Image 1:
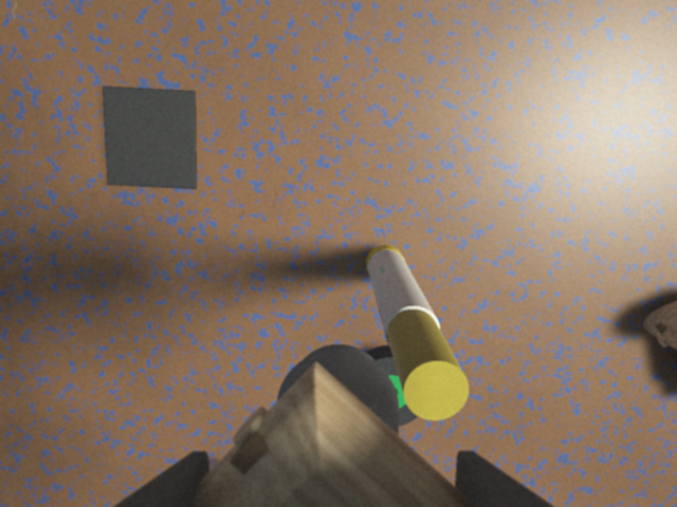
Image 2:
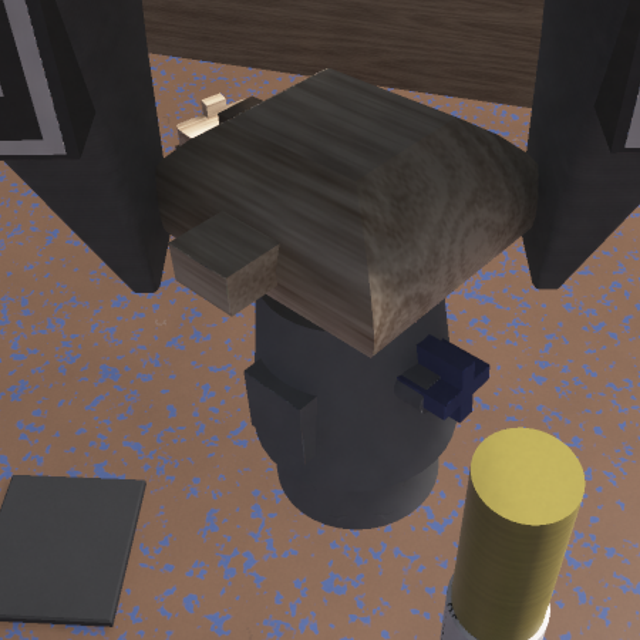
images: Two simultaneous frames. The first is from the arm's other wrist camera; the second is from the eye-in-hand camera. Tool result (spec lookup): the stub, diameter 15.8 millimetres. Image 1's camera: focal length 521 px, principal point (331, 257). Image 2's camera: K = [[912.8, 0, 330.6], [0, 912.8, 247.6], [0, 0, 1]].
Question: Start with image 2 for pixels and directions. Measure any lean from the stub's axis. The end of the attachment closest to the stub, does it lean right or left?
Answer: It leans right.

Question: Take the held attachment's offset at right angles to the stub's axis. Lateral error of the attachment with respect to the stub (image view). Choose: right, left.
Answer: Left

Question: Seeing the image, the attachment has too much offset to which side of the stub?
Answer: The left

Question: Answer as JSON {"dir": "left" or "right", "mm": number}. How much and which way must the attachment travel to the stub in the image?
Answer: {"dir": "right", "mm": 23.6}

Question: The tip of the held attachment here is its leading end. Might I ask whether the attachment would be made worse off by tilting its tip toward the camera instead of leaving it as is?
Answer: Yes
